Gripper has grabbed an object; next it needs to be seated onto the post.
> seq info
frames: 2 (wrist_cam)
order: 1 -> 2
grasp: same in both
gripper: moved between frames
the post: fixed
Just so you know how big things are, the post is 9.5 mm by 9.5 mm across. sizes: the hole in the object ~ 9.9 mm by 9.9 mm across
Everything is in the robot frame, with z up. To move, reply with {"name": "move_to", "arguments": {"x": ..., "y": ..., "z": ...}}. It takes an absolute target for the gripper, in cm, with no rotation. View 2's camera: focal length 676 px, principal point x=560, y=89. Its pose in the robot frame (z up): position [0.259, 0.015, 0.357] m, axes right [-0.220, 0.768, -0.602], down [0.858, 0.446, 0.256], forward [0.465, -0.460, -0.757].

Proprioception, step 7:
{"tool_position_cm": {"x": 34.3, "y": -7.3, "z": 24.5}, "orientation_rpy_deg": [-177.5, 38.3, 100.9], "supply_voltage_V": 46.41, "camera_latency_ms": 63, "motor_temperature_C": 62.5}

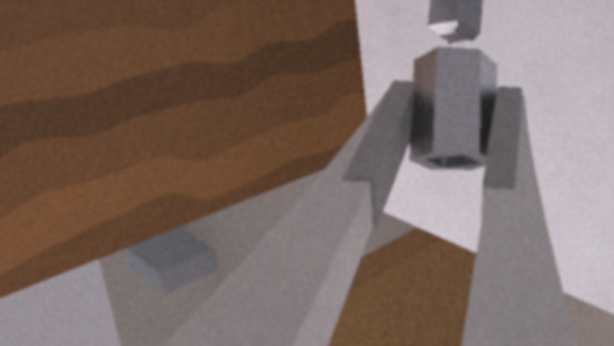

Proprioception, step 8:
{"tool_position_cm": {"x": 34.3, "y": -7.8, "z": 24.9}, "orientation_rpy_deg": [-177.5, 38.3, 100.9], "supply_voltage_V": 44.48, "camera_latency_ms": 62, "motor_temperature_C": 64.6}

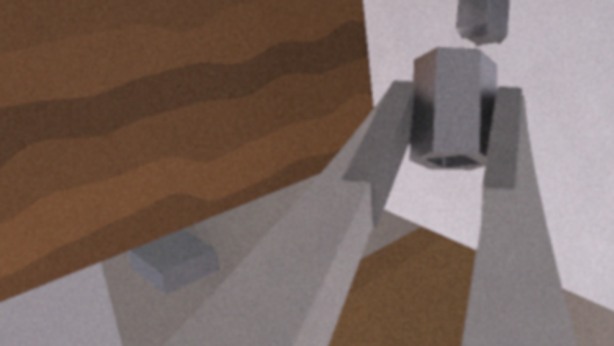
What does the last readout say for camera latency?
62 ms

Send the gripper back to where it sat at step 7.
{"name": "move_to", "arguments": {"x": 34.3, "y": -7.3, "z": 24.5}}
